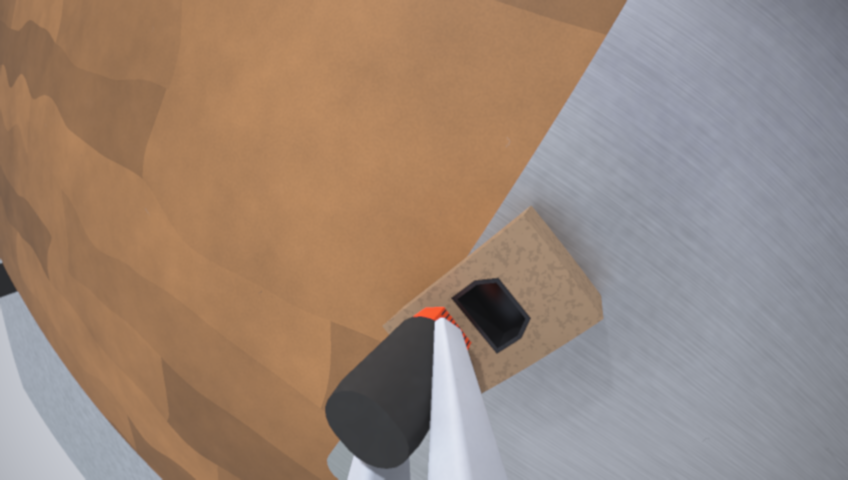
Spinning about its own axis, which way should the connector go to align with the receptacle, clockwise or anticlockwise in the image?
It should go anticlockwise.
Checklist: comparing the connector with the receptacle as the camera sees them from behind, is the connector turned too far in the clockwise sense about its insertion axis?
Yes
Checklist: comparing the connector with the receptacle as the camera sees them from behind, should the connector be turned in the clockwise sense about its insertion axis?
No
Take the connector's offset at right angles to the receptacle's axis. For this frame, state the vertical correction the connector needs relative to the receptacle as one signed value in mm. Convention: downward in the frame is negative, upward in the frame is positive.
+6 mm
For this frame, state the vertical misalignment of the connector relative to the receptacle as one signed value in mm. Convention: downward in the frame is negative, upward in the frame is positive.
-6 mm
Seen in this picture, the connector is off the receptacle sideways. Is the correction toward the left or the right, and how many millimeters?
Toward the right, 12 mm
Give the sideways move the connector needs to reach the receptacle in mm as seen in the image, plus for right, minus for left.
+12 mm
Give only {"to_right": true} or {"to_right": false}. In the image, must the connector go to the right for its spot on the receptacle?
{"to_right": true}
